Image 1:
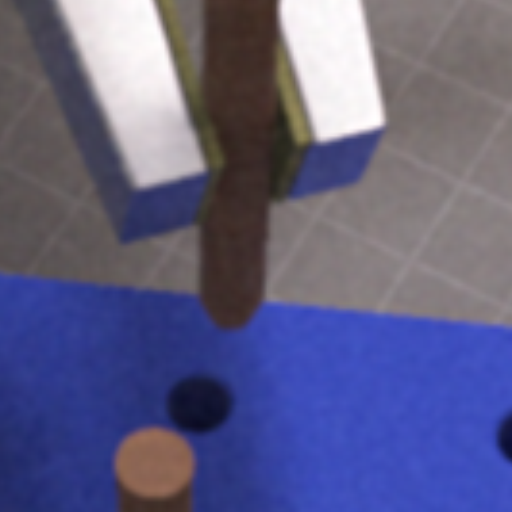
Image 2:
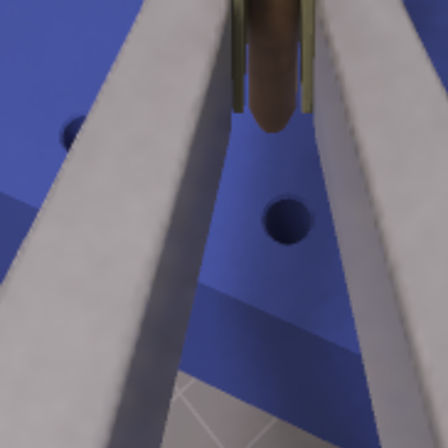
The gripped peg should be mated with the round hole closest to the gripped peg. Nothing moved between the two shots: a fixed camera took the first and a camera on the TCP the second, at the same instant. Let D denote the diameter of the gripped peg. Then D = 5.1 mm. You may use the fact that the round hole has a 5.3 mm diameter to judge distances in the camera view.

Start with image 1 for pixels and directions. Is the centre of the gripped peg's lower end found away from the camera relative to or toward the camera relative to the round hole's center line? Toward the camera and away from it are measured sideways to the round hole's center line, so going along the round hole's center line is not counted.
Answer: toward
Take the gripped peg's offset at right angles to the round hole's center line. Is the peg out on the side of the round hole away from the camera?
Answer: No
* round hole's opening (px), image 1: (198, 402)
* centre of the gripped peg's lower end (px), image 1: (230, 312)
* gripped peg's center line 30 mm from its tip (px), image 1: (239, 84)
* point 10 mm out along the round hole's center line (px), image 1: (199, 339)
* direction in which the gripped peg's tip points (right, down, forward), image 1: [0.02, 0.42, 0.91]
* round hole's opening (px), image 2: (288, 219)
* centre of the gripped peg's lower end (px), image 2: (272, 119)
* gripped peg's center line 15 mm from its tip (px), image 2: (273, 29)
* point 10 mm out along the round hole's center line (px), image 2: (289, 169)
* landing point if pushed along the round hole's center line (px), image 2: (271, 203)
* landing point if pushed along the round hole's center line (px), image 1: (227, 415)
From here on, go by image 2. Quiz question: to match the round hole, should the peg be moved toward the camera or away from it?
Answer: Toward it
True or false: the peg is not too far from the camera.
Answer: False
